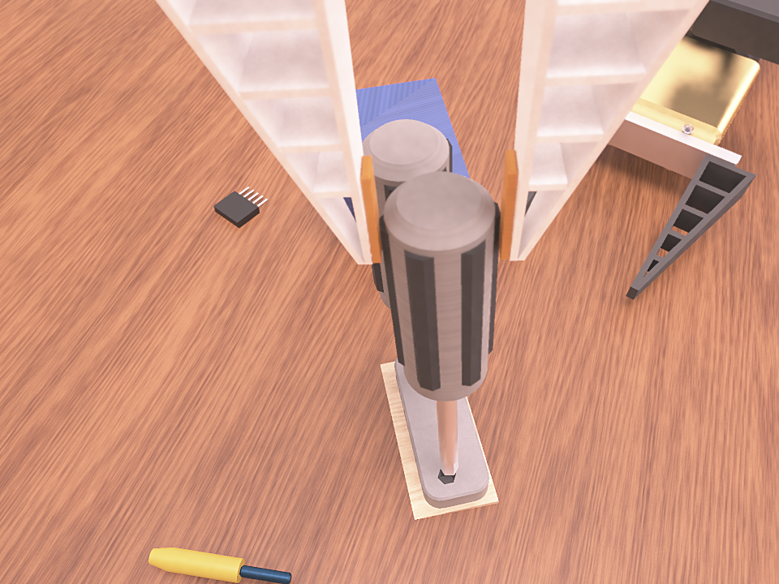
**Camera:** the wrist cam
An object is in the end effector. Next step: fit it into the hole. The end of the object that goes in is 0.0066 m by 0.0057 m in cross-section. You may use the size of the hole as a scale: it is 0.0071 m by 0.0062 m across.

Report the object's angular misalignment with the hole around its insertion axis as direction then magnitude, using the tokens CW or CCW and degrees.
CW 13

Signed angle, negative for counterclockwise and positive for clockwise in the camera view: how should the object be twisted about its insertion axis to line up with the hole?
-13°

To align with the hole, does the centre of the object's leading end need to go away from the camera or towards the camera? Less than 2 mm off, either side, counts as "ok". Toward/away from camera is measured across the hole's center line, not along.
ok

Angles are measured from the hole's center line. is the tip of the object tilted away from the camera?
no

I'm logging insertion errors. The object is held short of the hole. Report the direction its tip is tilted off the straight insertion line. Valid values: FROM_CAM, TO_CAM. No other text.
TO_CAM

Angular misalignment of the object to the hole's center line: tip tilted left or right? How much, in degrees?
right, 1°

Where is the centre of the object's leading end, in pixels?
[449, 468]

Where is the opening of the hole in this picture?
[446, 475]

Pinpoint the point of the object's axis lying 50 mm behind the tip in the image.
[446, 399]

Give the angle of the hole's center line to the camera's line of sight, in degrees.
21°

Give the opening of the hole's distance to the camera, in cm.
25.8 cm

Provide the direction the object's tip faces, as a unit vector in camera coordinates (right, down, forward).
[0.09, 0.63, 0.77]

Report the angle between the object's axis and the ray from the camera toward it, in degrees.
24°

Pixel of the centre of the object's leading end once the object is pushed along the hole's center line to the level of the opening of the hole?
[449, 475]

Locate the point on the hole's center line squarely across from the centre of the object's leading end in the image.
[446, 468]
